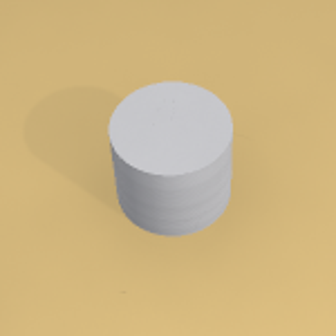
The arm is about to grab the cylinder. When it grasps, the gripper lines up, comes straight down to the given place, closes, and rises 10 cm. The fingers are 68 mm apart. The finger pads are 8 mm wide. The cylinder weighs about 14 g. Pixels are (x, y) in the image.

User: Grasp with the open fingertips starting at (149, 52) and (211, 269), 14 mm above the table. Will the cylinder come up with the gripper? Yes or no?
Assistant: Yes
